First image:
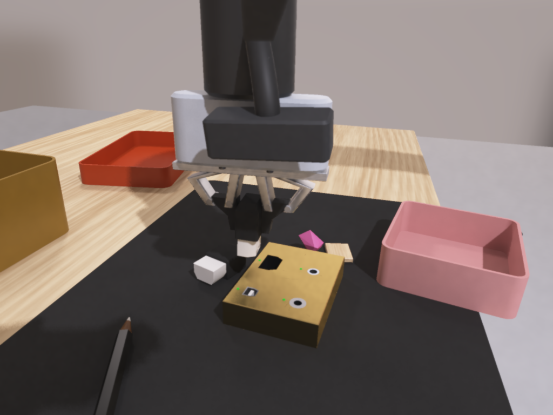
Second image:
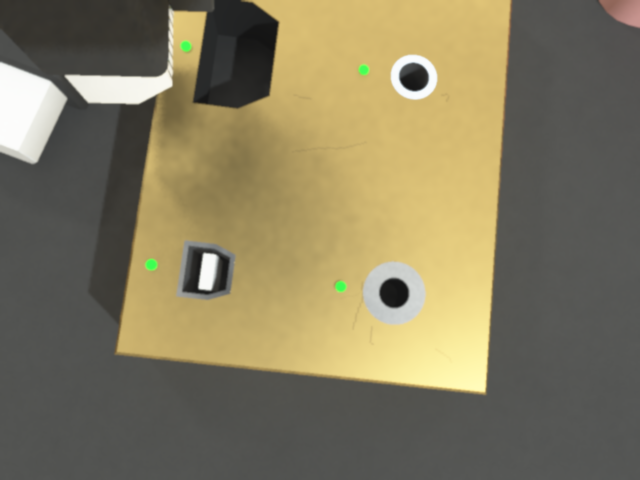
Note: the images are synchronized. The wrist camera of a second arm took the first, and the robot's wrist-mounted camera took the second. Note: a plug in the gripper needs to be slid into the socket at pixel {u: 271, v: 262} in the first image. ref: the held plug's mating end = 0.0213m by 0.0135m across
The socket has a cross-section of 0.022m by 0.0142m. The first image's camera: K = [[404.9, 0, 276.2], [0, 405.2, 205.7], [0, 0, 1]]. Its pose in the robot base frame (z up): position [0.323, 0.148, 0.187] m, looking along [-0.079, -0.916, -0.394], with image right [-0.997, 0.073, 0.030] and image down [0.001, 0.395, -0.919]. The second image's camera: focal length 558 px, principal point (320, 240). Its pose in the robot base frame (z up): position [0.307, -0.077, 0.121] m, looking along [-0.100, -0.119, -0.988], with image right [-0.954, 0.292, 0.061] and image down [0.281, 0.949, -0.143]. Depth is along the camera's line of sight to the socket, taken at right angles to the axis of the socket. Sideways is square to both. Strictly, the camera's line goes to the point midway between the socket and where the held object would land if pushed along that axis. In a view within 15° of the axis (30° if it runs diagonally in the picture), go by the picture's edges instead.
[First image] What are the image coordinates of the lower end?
(249, 250)
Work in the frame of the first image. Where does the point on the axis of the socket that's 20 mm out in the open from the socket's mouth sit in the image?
(271, 240)
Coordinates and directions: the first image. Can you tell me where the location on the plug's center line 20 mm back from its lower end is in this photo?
(250, 227)
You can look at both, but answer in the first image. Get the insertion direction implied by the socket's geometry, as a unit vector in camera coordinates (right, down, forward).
[-0.03, 0.92, 0.39]
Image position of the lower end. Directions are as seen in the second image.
(132, 42)
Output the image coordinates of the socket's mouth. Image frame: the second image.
(237, 53)
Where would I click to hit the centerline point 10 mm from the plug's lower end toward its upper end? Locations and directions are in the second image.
(116, 12)
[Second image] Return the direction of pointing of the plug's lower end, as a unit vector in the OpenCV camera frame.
[-0.09, 0.11, 0.99]
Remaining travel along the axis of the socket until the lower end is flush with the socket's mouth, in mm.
11.3 mm
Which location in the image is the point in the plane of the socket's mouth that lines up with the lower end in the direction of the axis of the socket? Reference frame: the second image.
(148, 72)
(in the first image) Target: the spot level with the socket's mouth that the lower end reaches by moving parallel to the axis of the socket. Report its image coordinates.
(249, 262)
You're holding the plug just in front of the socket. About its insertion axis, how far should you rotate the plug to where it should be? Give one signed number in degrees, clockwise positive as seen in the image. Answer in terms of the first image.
+7°
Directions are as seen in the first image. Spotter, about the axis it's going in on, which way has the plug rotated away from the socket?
Counterclockwise
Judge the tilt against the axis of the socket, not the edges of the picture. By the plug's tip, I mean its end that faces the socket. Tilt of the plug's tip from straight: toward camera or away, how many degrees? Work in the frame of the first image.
Away, 2°
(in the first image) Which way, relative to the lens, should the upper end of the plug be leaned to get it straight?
Away from the lens
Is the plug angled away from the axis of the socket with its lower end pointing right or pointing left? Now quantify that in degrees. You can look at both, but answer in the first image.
left, 1°
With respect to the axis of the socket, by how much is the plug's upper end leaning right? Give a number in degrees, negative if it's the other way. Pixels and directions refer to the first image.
+1
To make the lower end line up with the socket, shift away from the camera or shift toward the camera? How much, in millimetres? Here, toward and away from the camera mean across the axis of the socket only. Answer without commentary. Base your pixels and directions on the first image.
0.0 mm
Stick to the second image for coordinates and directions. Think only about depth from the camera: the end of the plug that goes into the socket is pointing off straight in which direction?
Away from the camera
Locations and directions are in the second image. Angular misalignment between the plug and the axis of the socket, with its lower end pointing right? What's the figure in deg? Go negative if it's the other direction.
-1
